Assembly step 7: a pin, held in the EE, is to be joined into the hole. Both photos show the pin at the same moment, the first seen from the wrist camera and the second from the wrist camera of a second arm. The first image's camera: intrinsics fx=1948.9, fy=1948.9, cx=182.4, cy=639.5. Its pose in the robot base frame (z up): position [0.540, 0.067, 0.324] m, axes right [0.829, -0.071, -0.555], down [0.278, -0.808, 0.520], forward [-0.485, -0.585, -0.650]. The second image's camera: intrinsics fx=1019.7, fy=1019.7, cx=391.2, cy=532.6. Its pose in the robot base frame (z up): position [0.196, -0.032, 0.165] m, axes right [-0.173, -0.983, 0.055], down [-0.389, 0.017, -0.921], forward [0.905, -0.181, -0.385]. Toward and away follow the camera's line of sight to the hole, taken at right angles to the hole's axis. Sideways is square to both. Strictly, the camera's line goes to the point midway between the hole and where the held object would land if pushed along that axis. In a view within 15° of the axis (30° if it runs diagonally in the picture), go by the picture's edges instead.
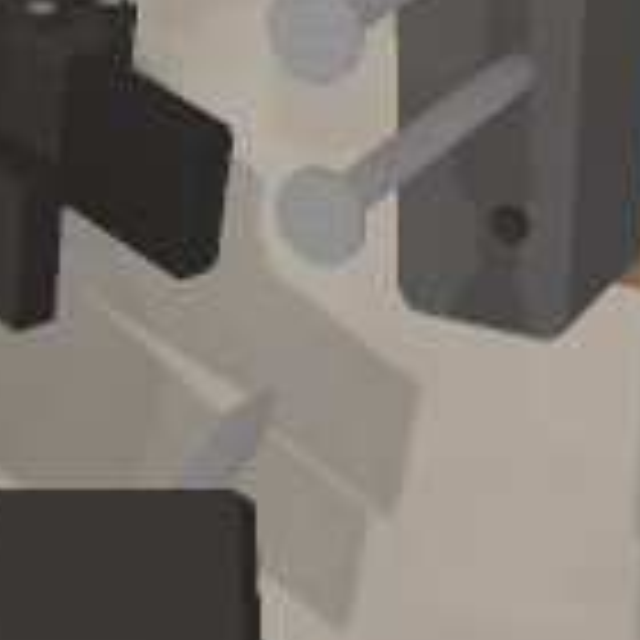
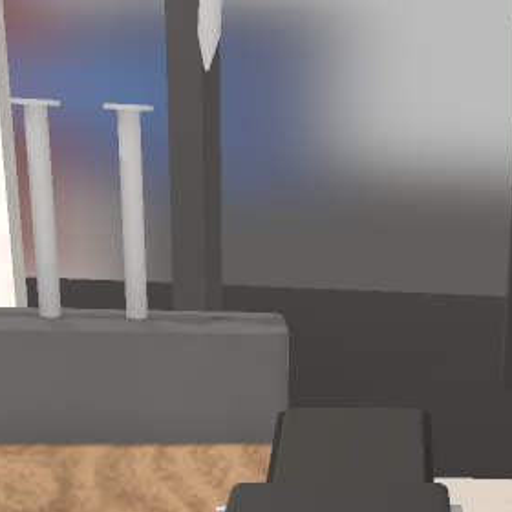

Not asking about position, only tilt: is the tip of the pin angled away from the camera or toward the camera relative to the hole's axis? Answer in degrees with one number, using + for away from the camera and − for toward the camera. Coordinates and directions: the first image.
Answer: 3.0
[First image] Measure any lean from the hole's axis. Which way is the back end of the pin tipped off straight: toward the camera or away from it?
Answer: The back end is tipped toward the camera.
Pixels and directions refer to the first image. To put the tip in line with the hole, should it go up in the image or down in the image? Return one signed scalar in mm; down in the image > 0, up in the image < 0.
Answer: 3
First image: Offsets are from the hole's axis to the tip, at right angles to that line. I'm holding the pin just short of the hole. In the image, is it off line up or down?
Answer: up
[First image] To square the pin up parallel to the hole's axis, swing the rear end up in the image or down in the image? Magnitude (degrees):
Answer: Up, 9.4 deg
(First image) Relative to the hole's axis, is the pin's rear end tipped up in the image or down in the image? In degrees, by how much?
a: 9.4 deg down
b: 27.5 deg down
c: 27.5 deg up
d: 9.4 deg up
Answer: a
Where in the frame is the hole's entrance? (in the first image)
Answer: (509, 224)
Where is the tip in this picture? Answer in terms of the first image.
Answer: (271, 390)
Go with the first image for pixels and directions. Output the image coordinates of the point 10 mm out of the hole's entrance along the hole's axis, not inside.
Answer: (472, 256)
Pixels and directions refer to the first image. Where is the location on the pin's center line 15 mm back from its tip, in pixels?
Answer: (214, 469)
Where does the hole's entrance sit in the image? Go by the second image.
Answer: (220, 318)
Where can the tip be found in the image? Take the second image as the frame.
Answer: (206, 70)
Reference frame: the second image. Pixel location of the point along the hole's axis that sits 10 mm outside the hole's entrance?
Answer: (220, 275)
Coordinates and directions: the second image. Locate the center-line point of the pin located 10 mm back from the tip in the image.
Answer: (209, 19)
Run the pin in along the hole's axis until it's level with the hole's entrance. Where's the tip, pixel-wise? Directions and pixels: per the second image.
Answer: (210, 319)
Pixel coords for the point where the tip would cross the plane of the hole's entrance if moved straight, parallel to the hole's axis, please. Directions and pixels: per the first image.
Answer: (496, 203)
